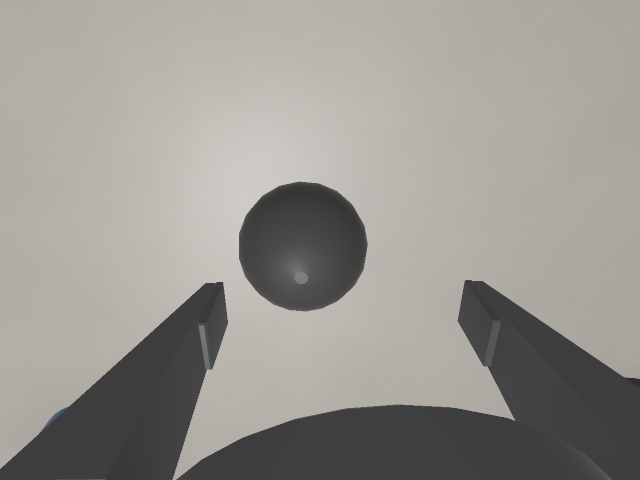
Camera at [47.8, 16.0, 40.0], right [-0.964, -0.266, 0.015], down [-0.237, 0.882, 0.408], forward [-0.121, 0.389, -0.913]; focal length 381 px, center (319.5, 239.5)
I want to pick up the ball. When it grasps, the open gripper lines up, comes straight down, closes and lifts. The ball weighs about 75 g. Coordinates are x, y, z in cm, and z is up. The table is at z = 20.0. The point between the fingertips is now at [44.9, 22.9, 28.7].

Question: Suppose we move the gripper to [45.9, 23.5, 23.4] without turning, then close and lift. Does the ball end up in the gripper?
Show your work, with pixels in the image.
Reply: Open fingertips: [225, 246] and [395, 245]
Their height above the table: 3.4 cm
Way in: clear.
The fingers overlap it by 2.8 cm from their tips.
Width at the pads: 6.1 cm
Once gripped, the pads press on it about 10° from head-on.
Weight: about 75 g
Center of mass: [303, 246], 0.2 cm horizontally from the middle of where it's gripped
The pads can hold that.
Answer: Yes.

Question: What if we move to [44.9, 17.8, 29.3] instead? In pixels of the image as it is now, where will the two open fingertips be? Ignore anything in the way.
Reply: [252, 165] and [541, 164]
